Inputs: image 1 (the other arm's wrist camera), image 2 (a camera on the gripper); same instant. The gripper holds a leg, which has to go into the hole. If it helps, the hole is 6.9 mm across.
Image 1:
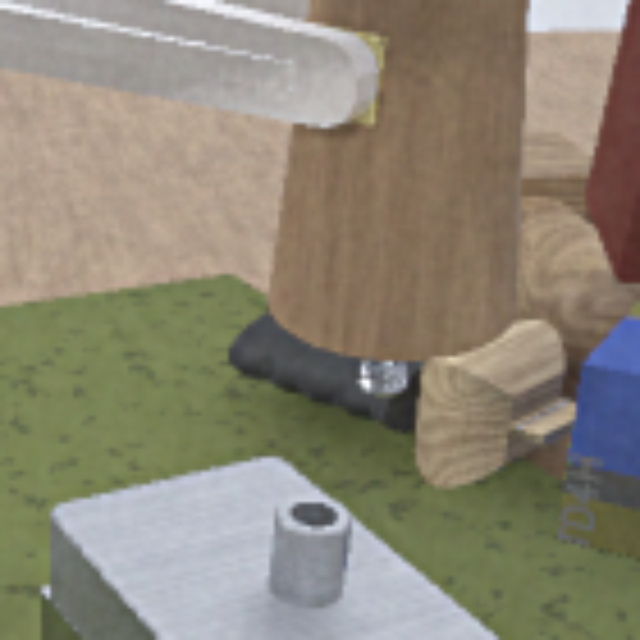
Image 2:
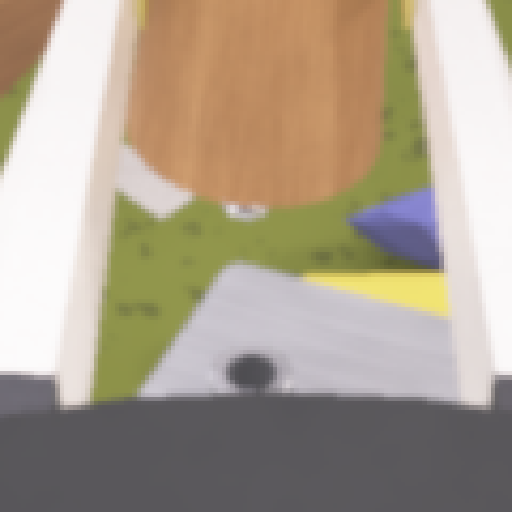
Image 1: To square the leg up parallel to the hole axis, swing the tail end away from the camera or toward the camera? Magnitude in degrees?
Away, 5°

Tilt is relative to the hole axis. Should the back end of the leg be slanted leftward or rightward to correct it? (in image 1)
It should be slanted rightward.

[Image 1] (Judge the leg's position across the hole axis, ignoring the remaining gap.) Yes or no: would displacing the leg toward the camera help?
No

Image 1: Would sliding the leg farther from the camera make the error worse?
No

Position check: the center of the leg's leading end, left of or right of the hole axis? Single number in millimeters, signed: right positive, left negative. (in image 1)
+6.6

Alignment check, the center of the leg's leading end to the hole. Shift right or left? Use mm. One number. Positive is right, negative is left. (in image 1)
-6.6
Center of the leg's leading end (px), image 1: [382, 384]
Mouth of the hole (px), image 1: [314, 514]
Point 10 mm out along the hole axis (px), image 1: [322, 451]
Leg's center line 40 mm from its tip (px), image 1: [410, 82]
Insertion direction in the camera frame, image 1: [-0.03, 0.86, 0.51]
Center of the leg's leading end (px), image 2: [245, 204]
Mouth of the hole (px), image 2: [251, 372]
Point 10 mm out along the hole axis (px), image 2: [250, 317]
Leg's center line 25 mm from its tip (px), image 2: [263, 36]
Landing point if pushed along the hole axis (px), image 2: [247, 334]
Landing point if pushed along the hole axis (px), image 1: [361, 531]

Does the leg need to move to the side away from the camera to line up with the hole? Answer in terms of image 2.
No

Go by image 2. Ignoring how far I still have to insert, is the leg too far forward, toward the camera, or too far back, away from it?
It's too far back.

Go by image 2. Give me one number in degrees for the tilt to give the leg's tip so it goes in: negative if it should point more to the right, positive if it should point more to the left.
-5°

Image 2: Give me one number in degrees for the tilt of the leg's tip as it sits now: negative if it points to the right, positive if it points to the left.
+5°
